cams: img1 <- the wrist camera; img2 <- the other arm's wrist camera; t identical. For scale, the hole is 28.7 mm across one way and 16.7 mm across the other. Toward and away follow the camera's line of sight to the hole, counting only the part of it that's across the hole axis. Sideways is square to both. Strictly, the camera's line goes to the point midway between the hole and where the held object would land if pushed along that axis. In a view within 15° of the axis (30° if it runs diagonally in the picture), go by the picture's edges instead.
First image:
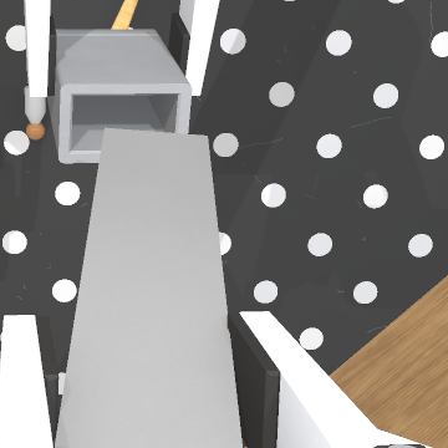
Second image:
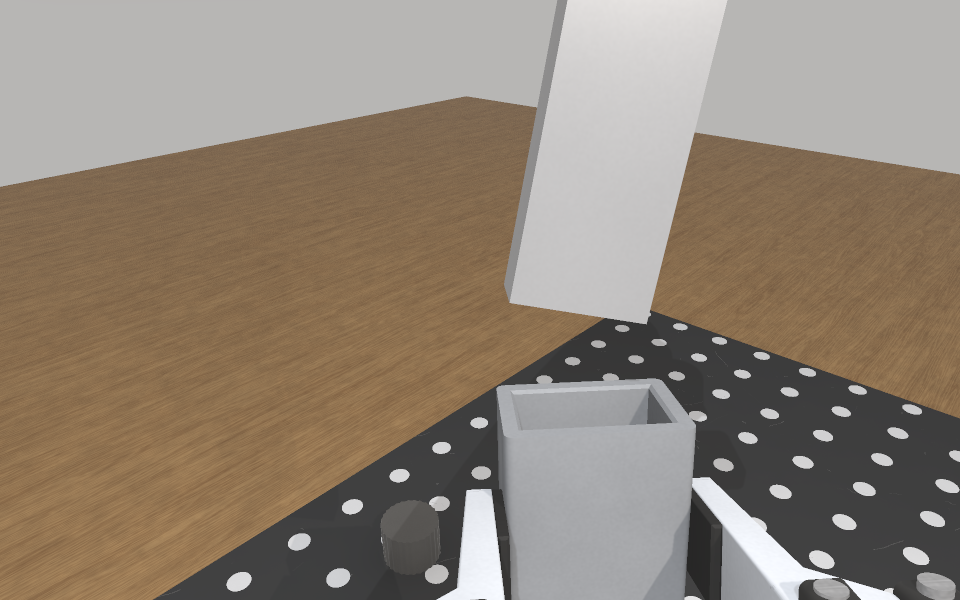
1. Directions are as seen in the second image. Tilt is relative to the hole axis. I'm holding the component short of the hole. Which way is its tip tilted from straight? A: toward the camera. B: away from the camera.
A

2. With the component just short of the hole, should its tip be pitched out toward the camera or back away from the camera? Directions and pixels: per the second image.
Back away from the camera

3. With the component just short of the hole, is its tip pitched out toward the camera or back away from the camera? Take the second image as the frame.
Out toward the camera

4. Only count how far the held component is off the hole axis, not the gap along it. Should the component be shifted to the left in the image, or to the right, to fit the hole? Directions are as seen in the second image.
It should be shifted to the right.

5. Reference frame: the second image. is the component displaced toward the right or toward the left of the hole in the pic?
toward the left

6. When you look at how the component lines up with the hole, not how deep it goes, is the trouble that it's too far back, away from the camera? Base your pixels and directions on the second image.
No

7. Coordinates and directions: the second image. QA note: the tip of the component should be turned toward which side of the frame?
Right
